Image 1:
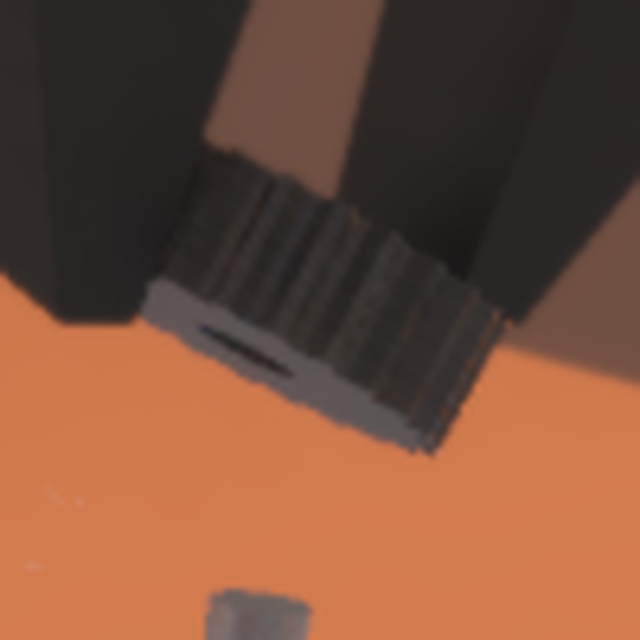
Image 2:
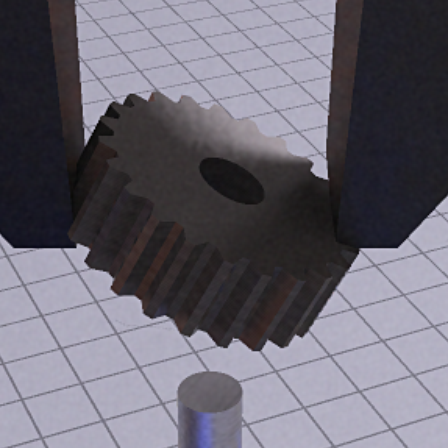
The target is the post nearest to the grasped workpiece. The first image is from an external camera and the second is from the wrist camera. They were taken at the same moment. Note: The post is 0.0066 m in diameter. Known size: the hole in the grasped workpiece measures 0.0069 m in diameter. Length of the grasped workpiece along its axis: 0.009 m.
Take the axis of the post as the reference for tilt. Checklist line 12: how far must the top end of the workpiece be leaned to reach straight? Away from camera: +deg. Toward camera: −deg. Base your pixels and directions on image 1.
-16°
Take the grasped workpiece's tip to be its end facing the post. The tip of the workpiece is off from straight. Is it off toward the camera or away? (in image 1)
toward
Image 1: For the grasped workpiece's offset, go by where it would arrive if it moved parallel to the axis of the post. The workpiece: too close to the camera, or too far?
Too far
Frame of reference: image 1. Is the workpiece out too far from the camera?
Yes
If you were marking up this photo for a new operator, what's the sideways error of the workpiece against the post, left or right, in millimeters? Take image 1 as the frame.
Left, 3.1 mm
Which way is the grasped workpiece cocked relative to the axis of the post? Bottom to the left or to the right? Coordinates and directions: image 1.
left
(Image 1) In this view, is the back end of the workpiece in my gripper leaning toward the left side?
No
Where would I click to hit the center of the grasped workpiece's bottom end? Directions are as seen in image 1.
[244, 350]
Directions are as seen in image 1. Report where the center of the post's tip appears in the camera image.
[260, 601]
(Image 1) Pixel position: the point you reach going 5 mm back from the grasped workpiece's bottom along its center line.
[283, 278]
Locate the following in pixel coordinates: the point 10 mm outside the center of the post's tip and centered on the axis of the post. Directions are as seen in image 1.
[282, 444]
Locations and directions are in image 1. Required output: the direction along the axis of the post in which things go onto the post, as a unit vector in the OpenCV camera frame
[-0.10, 0.92, 0.37]
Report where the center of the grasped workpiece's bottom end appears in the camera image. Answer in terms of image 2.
[191, 250]
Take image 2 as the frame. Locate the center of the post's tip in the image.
[210, 391]
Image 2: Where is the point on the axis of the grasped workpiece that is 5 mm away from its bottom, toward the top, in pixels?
[214, 211]
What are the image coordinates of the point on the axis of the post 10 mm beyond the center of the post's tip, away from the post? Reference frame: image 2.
[210, 311]
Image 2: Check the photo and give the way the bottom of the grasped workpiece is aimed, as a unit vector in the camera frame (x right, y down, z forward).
[-0.44, 0.77, 0.47]
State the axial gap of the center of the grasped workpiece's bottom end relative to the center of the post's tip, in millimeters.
15.3 mm
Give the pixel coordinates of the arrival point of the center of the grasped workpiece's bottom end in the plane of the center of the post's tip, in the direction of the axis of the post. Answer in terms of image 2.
[192, 374]
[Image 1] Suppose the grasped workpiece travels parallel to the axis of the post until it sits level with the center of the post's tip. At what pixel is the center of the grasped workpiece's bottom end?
[211, 592]
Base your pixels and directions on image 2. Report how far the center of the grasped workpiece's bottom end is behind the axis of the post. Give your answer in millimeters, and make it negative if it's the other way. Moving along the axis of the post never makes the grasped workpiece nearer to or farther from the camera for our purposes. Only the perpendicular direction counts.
2.8
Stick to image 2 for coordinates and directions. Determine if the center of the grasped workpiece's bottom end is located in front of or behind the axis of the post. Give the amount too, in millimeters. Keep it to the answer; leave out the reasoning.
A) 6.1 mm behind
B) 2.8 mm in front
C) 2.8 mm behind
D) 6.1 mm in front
C
